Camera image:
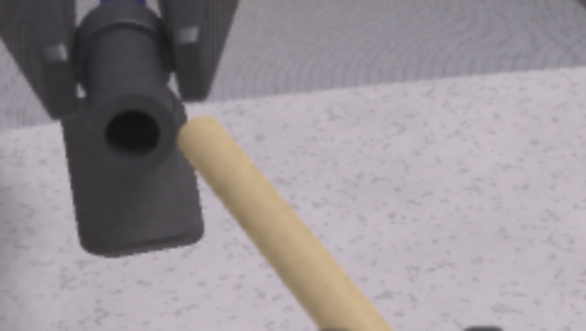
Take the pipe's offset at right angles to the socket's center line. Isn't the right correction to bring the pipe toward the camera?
No
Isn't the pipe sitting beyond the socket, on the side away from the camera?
No
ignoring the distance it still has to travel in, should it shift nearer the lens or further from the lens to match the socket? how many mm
further from the lens, 3 mm
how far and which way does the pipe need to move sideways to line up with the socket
9 mm left
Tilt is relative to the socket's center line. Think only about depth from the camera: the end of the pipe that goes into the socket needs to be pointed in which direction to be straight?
Away from the camera
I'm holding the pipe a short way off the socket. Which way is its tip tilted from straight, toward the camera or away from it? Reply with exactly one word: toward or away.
toward
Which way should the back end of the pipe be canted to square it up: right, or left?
It should be canted left.
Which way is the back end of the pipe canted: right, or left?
It's canted right.
